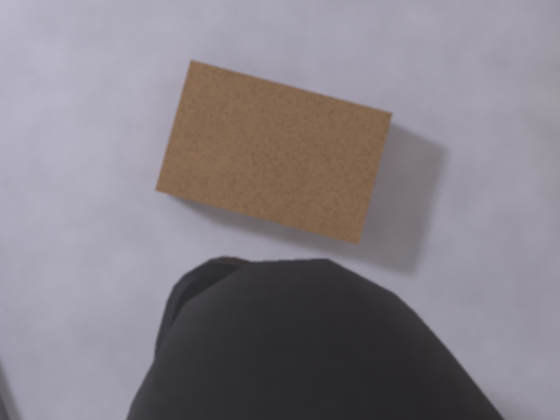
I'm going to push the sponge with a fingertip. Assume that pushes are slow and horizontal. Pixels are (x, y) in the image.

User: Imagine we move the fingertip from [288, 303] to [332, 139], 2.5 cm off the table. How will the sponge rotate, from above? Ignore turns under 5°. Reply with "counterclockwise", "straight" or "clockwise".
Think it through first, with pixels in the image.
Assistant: In the image, it goes mostly up.
The center of mass is at [274, 153].
The push's line passes right of the center of mass.
Pushing up, right of the center of mass, turns it counterclockwise.
Answer: counterclockwise
